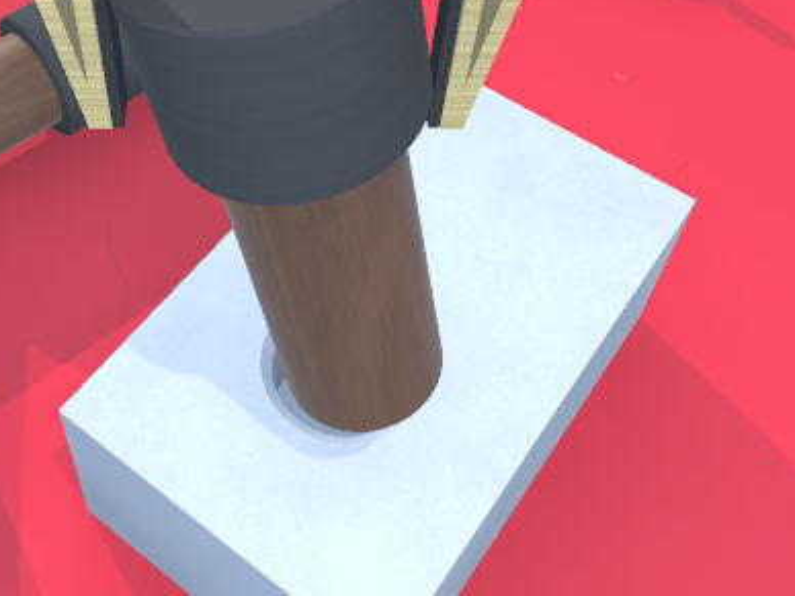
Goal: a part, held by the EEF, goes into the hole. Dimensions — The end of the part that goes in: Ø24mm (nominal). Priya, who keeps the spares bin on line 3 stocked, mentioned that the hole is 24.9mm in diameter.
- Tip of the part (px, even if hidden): (364, 366)
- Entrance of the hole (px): (344, 363)
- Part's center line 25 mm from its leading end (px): (339, 270)
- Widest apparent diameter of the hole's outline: 146 px
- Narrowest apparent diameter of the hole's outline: 130 px
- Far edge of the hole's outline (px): (352, 300)
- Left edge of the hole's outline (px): (273, 352)
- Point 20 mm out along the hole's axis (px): (351, 303)
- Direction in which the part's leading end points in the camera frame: [0.20, 0.69, 0.70]
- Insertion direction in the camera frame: [0.00, 0.64, 0.77]
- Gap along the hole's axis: 20 mm
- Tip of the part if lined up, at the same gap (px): (351, 303)
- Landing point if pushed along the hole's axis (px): (356, 423)
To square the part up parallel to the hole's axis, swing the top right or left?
Right
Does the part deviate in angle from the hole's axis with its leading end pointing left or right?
Right
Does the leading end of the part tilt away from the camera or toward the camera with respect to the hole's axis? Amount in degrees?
2° toward
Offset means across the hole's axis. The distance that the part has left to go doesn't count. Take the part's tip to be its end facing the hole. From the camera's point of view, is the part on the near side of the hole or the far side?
The near side.
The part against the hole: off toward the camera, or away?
toward the camera
